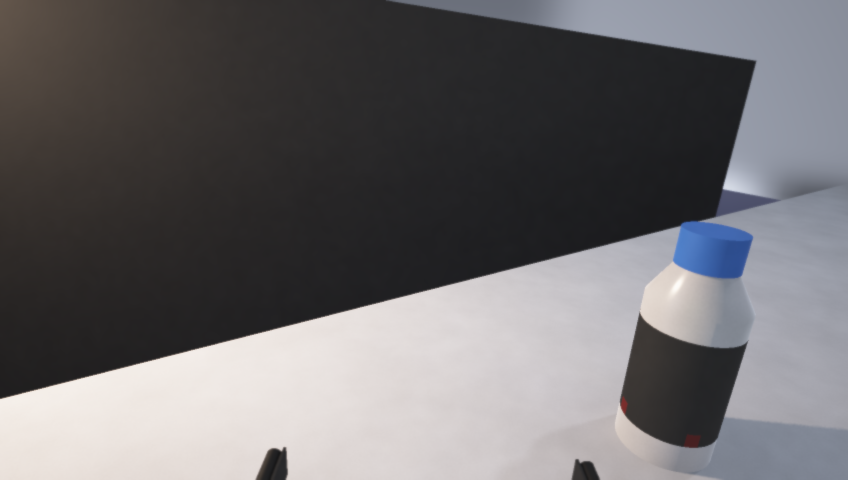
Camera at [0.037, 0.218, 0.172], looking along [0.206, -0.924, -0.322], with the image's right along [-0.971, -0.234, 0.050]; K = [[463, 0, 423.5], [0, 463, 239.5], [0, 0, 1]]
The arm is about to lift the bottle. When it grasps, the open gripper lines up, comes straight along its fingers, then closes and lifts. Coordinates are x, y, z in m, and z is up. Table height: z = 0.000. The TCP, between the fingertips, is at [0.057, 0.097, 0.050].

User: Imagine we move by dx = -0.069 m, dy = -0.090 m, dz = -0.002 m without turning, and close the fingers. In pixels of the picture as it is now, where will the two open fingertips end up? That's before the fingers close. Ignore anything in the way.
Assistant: [510, 357] and [707, 366]

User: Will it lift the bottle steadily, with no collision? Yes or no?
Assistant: No
